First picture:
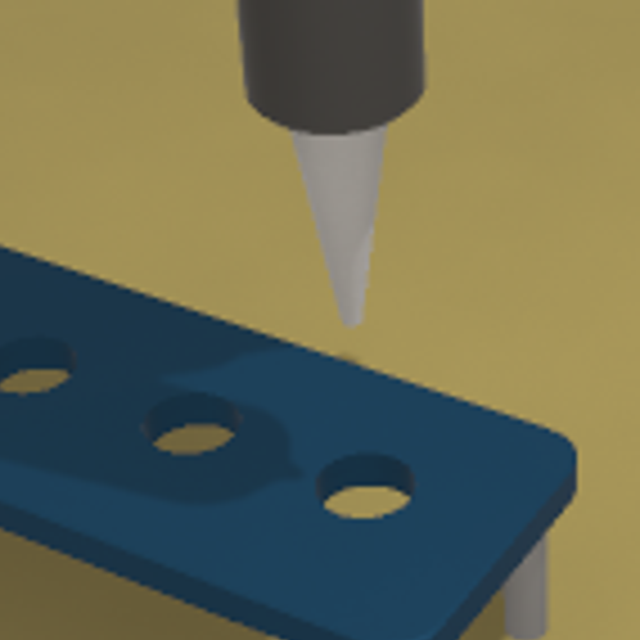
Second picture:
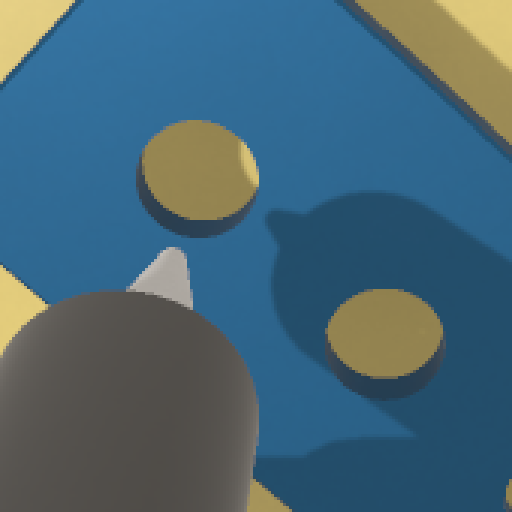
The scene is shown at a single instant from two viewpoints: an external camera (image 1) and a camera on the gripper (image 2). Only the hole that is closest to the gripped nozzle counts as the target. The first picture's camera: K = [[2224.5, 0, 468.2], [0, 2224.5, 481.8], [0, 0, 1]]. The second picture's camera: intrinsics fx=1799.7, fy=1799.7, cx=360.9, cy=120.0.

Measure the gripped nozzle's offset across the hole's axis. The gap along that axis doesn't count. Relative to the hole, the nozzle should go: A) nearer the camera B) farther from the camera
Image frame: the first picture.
B

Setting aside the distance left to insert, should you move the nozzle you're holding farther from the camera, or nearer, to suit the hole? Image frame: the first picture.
Farther

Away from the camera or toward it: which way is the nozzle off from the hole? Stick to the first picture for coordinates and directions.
toward
